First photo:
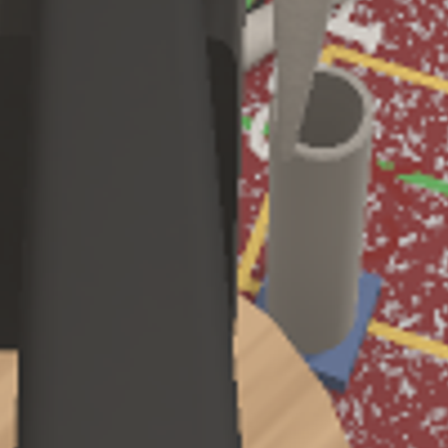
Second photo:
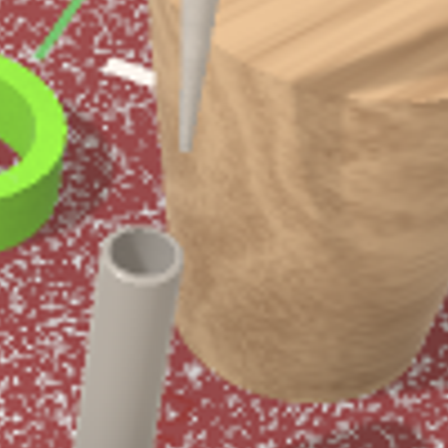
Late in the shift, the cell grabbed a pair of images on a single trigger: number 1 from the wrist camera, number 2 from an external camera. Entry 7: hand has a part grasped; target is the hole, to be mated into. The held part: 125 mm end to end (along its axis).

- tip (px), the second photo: (185, 149)
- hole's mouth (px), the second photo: (142, 252)
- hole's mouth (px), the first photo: (322, 110)
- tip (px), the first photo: (284, 155)

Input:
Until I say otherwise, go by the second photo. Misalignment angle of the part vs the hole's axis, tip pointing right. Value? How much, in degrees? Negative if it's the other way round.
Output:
3
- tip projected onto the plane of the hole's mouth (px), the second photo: (176, 204)
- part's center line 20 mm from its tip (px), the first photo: (295, 61)

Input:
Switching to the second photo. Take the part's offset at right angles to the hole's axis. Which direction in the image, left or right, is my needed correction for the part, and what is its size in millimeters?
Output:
Left, 3.7 mm

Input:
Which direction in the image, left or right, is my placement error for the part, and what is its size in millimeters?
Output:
Right, 3.7 mm
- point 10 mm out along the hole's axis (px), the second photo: (150, 201)
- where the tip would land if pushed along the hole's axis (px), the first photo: (283, 200)
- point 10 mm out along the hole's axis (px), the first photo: (324, 66)
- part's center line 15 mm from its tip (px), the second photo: (193, 69)

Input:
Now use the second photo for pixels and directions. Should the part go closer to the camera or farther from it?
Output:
Closer

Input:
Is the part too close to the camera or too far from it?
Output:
Too far
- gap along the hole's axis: 10.7 mm
